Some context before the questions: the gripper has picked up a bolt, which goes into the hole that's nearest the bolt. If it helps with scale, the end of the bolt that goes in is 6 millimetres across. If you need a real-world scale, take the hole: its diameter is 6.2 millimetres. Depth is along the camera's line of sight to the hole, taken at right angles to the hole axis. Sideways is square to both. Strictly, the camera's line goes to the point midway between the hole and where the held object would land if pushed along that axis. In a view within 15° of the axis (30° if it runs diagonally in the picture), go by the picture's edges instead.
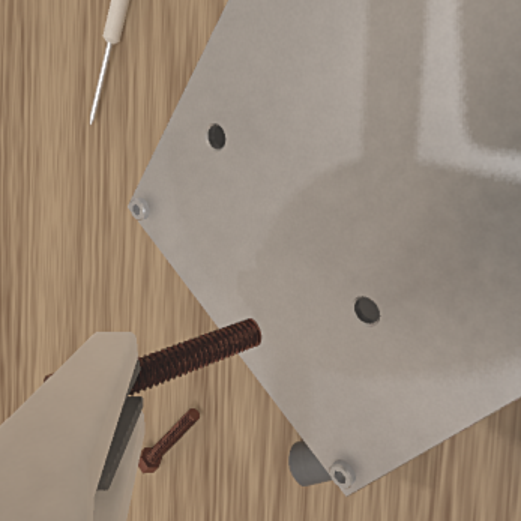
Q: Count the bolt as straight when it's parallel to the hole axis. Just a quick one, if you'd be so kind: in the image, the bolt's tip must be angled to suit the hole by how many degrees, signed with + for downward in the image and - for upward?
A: -12°

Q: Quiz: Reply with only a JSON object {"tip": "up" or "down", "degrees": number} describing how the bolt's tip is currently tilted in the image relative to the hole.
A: {"tip": "down", "degrees": 12}

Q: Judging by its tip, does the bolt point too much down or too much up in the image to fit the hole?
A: down

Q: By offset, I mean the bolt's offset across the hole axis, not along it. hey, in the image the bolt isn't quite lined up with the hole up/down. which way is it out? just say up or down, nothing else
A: up

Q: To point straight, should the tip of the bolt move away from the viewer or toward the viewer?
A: away

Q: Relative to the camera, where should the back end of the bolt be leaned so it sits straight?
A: Toward the camera

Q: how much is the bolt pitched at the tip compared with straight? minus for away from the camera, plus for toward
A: +12°

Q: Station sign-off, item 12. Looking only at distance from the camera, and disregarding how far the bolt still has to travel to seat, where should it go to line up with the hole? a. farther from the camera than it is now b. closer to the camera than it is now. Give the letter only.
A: b

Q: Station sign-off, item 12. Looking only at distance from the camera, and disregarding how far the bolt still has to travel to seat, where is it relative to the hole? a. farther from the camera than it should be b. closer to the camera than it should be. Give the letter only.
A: a

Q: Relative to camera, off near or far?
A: Far
